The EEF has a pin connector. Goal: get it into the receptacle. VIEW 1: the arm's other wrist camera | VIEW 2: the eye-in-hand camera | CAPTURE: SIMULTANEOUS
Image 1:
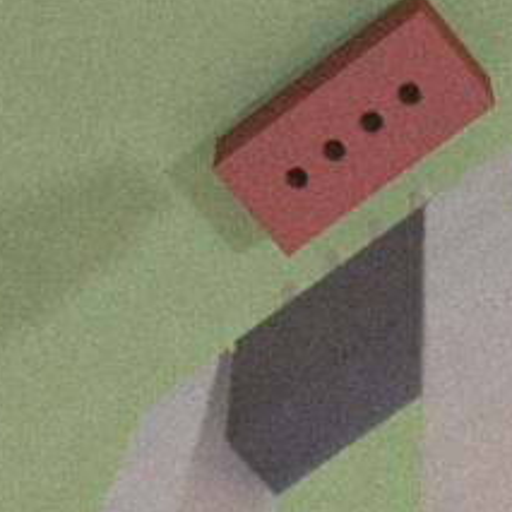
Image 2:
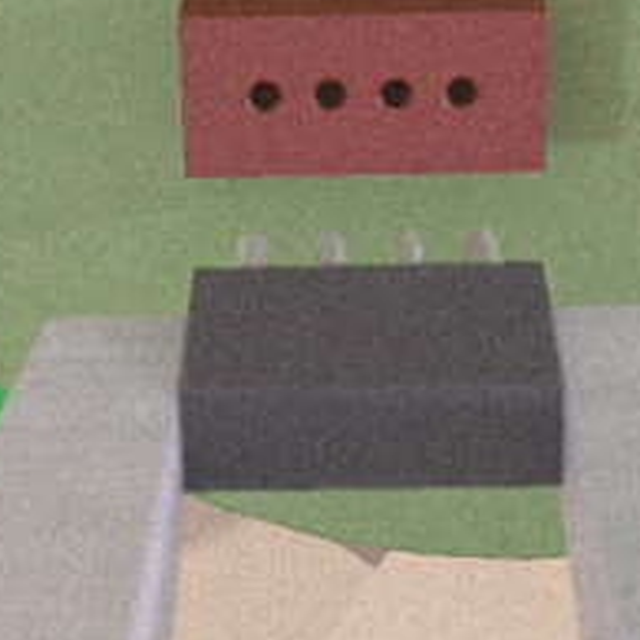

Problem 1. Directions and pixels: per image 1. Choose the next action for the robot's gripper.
It's lined up and straight, so guide it straight in.
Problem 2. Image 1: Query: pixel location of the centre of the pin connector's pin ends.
(354, 244)
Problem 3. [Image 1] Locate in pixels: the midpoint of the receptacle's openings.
(352, 137)
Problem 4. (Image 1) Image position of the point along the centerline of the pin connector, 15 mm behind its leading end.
(357, 342)
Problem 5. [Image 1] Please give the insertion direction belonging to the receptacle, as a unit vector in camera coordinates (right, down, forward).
[0.04, -0.35, 0.93]
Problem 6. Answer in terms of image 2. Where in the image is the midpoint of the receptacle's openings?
(363, 95)
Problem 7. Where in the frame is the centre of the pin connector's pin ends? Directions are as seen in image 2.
(366, 243)
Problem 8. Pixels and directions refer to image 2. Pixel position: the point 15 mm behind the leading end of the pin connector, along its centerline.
(369, 372)
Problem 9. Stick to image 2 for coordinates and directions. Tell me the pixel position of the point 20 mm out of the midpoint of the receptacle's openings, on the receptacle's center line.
(365, 228)
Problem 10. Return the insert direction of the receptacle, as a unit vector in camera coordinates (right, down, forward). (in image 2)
[0.04, -0.35, 0.93]
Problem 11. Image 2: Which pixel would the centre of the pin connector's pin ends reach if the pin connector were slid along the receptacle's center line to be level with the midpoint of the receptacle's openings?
(364, 98)
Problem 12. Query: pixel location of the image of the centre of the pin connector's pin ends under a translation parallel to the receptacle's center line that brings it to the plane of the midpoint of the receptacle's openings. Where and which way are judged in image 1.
(351, 135)
